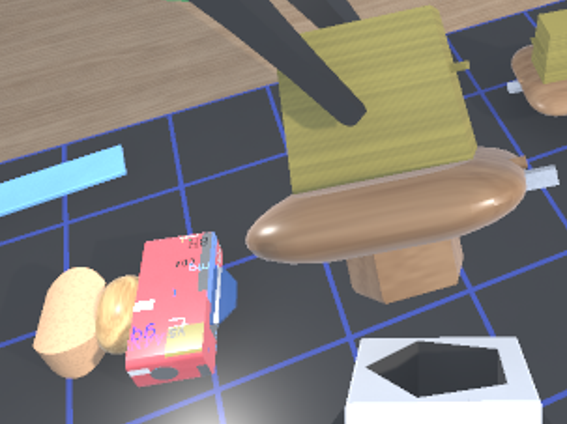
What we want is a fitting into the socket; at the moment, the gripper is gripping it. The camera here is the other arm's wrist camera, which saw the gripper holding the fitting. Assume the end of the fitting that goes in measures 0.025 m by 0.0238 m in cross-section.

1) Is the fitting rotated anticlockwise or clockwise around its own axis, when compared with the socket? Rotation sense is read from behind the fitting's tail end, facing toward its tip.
Clockwise
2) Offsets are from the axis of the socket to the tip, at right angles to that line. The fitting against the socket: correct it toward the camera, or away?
toward the camera
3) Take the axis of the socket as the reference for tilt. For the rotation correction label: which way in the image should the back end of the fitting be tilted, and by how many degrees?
Right, 12°
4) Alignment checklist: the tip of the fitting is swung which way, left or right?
right
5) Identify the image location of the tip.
(413, 282)
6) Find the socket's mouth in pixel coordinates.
(441, 366)
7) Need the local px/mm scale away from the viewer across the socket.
2.1
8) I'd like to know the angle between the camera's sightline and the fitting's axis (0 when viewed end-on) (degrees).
75°
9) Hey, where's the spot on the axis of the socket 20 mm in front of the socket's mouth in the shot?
(441, 256)
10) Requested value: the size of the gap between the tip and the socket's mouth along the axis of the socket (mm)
10.1 mm
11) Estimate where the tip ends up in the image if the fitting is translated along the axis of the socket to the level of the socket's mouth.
(413, 330)
